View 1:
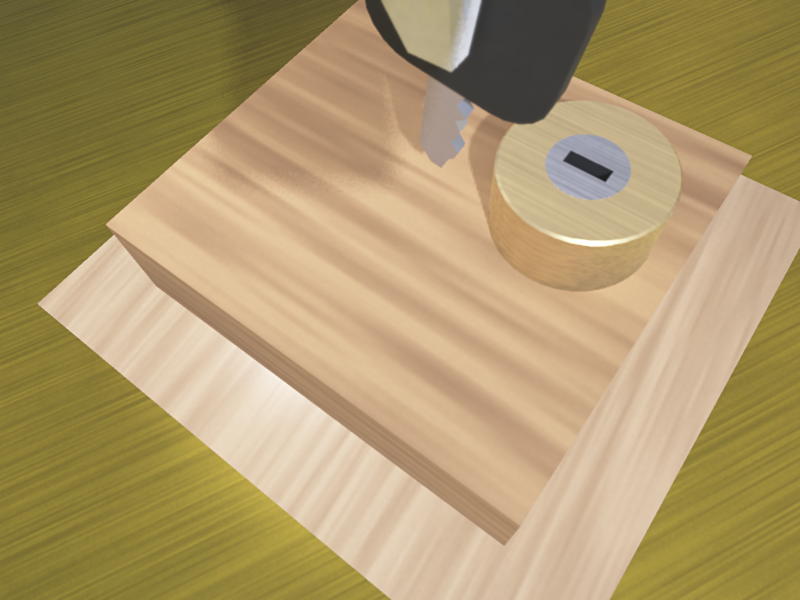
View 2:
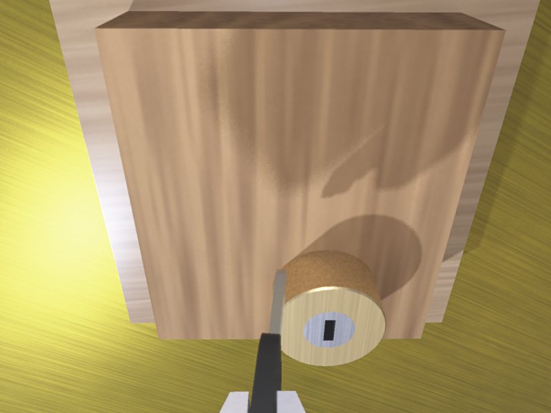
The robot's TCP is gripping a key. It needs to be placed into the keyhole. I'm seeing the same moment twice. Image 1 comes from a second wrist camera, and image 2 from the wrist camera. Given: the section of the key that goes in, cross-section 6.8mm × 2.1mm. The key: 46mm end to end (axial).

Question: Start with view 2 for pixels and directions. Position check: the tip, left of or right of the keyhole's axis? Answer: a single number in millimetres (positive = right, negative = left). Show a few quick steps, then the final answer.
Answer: Tip at [281, 272], keyhole at [329, 330]
Gap along the axis ≈ 0.4 mm
Pushed straight in, it lands at [281, 271]
Its miss has a component of 41.5 px left
Scale that way ≈ 4.27 px/mm
Offset = 41.5 / 4.27 = 9.7 mm
Answer: -9.7

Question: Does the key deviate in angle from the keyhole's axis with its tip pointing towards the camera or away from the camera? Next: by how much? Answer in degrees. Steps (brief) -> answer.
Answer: Tip at [281, 272]
20 mm back along its center line: [273, 356]
If it were straight, that would be at [284, 345]
The difference has a component of 12.5 px away from the camera
At about 3.61 px/mm, that's 12.5 / 3.61 = 3.5 mm
Its rear end leans asin(3.5 / 20) = 10° that way, so its tip points towards the camera
Answer: 10 deg towards

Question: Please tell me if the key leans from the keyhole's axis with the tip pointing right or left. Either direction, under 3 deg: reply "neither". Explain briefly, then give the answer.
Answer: Tip at [281, 272]
20 mm back along its center line: [273, 356]
If it were straight, that would be at [284, 345]
The difference has a component of 13.0 px left
At about 5.4 px/mm, that's 13.0 / 5.4 = 2.4 mm
Its rear end leans asin(2.4 / 20) = 7° that way, so its tip points right
Answer: Right

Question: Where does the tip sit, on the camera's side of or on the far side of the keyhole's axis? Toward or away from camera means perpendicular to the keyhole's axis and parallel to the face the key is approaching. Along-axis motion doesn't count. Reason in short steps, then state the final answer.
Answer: View 2: tip at [281, 272], keyhole at [329, 330]
View 1: tip at [439, 159], keyhole at [587, 166]
Let g be the gap along the axis, d the offset away from view 2's camera, and s the offset to the right in view 2
s ≈ -9.7 mm
In view 2 it looks -13.4 mm out along the axis: 0.75 g + 0.66 d + 0.04 s = -13.4
In view 1 it looks -21.6 mm across the axis (right is positive): 0.99 d + 0.15 s = -21.6
Solving: g = 0.6 mm, d = -20.3 mm
Answer: Camera's side

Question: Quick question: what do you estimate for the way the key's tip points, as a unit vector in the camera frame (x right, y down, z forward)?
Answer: [0.09, -0.68, 0.73]

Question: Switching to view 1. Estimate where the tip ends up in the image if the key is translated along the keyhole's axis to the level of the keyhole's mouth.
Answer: [439, 161]

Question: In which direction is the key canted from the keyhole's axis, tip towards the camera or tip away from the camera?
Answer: Away
